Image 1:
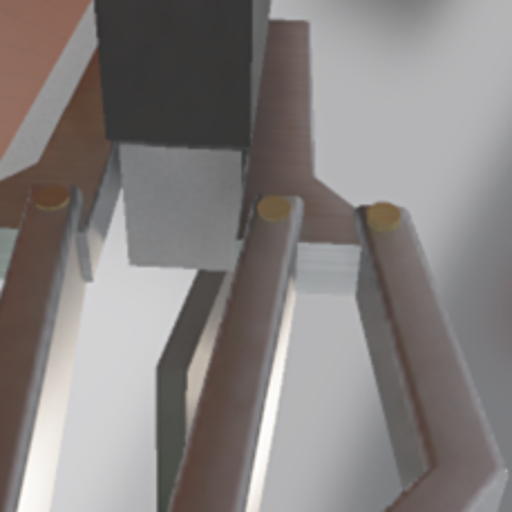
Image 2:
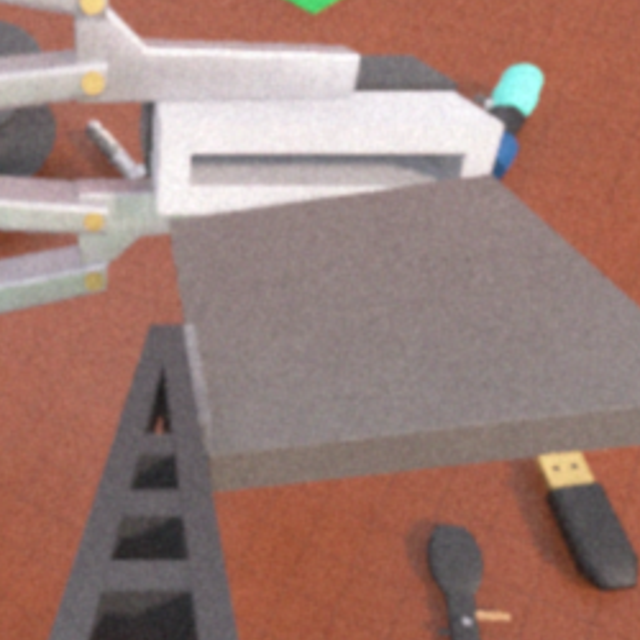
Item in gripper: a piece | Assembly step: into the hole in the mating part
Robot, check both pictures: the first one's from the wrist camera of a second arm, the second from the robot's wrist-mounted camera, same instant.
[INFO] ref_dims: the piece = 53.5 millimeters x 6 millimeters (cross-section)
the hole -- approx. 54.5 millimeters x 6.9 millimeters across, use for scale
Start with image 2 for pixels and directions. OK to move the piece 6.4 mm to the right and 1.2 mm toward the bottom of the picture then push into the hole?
Not yet. Tilt the piece's rear end 2° toward the top of the picture, pivoting on its leading end. Twist it 9° clockwise, as seen from its rear end. Then make that move, and slide it straight in.
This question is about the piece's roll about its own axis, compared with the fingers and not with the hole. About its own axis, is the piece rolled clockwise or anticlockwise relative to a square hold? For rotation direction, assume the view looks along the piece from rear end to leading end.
Anticlockwise
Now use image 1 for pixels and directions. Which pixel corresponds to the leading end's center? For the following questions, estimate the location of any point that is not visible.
[212, 269]
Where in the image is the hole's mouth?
[209, 153]
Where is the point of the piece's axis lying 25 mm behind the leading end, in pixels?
[209, 353]
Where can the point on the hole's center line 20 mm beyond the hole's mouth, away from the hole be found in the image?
[210, 231]
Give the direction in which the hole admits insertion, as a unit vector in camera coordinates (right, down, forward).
[0.06, -0.85, -0.52]
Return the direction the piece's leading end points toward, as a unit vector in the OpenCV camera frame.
[0.10, -0.85, -0.51]
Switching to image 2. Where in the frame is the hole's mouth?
[325, 170]
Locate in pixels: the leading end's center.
[325, 212]
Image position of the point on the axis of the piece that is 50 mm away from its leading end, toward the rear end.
[432, 396]
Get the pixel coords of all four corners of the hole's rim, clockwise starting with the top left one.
[190, 153], [466, 153], [457, 186], [188, 186]
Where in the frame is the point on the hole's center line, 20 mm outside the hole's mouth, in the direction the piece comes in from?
[354, 208]
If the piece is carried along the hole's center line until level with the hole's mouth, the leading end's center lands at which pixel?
[294, 164]
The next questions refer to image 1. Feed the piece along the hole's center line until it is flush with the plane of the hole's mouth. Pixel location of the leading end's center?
[211, 173]
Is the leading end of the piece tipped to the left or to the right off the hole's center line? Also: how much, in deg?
Right, 2°
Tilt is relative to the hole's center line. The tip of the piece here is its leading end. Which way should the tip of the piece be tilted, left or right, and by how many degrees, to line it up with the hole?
Left, 2 degrees
